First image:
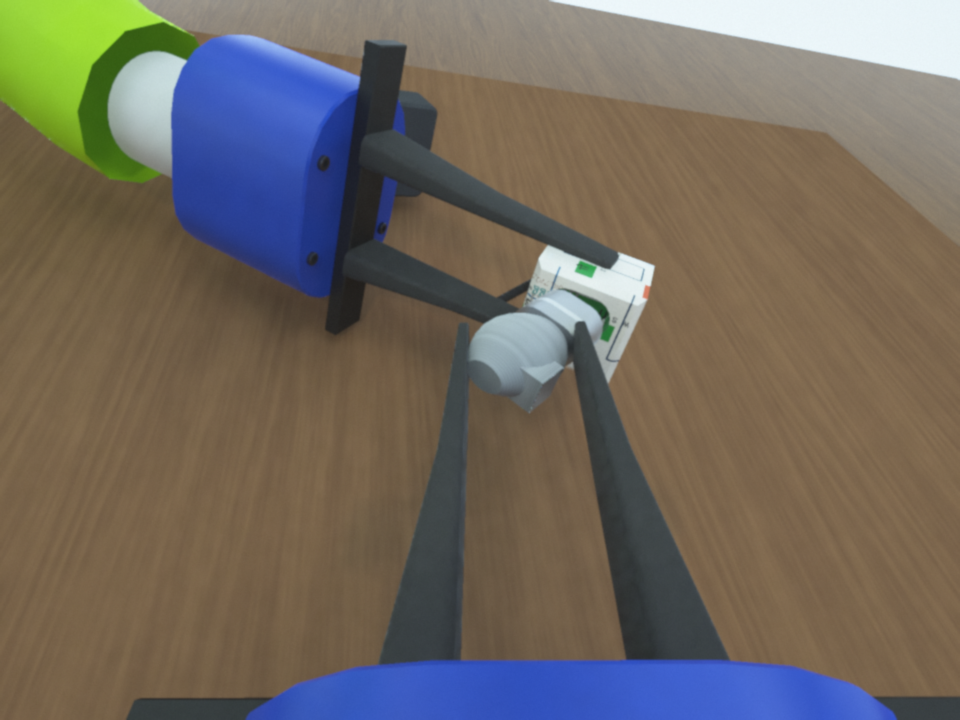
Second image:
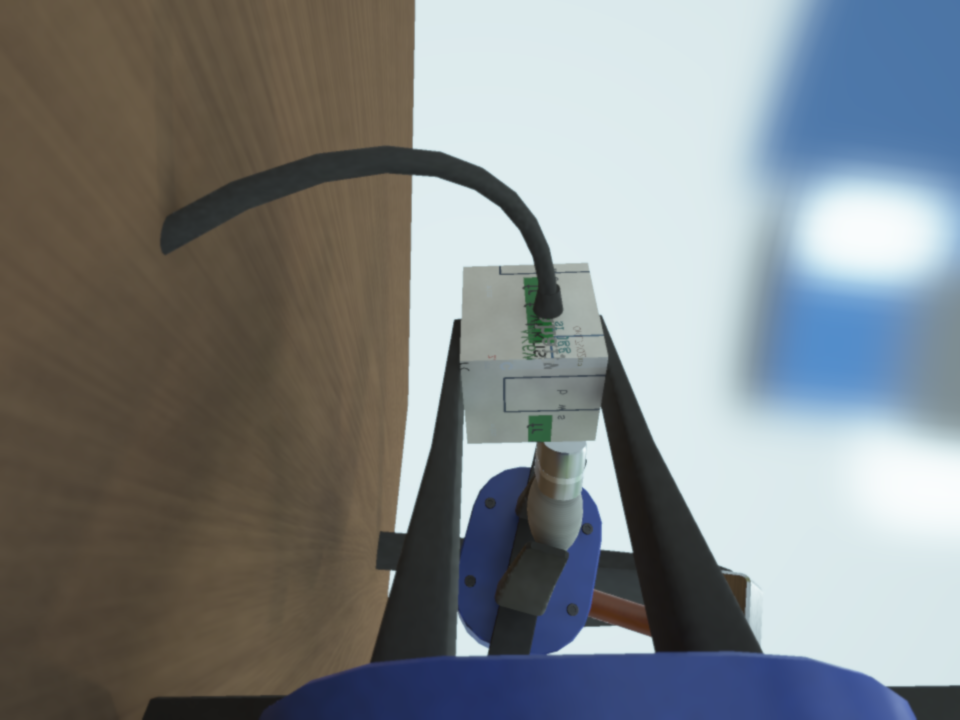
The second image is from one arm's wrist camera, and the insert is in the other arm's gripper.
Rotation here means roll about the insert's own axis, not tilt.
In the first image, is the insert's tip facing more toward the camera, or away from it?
Away

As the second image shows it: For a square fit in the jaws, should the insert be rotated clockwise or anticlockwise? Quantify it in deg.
Clockwise, 21°

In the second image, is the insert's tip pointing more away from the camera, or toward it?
Toward
